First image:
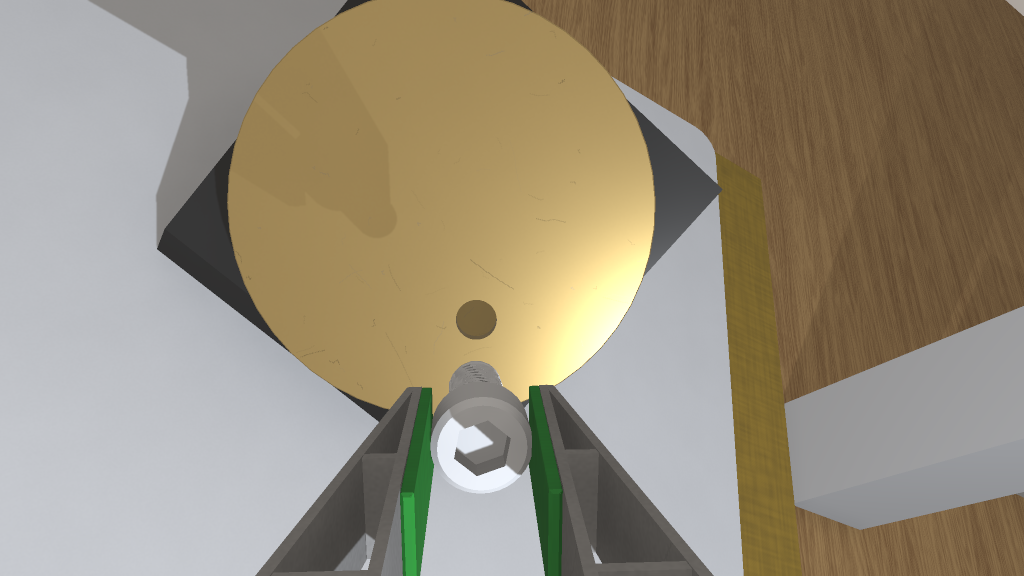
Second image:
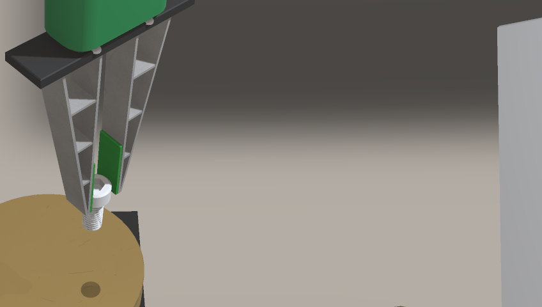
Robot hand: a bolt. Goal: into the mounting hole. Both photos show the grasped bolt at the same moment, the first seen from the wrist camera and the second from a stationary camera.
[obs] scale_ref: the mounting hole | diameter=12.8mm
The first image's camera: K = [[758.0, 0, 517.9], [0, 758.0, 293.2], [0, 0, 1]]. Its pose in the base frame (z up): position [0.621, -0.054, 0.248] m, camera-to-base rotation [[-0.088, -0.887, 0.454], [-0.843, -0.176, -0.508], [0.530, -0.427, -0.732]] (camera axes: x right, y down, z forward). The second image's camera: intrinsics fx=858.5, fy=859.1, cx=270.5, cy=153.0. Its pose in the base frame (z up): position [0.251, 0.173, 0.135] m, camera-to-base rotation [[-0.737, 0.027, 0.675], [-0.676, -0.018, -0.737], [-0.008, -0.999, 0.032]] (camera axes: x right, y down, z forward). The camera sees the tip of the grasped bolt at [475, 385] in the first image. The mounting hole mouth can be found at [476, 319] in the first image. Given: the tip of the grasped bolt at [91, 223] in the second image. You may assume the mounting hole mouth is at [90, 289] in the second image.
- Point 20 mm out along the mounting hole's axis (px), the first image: [476, 336]
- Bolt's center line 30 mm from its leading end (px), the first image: [481, 437]
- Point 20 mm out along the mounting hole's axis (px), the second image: [91, 271]
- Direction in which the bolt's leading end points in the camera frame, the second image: [-0.20, 0.70, 0.69]
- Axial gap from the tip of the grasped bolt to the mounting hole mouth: 68 mm
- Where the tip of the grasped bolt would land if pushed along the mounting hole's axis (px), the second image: [89, 288]
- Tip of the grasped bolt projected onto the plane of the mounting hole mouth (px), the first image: [476, 315]
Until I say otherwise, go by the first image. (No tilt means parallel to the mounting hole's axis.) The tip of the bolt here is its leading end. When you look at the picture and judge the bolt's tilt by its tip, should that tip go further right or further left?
The tip should go further right.
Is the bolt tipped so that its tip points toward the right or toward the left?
Its tip points toward the left.
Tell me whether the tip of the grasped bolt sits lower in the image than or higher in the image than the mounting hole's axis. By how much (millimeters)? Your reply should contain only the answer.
Higher, 1 mm
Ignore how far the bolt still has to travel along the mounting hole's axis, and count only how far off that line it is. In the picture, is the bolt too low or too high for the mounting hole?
It's too high in the picture.
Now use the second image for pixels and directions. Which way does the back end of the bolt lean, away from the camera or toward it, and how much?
Away from the camera, 2 degrees.
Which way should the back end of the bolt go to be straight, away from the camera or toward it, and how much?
Toward the camera, 2 degrees.
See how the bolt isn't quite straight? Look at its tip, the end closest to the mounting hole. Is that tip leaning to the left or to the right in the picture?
Left
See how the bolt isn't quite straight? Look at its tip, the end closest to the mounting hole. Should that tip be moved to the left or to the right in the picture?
Right
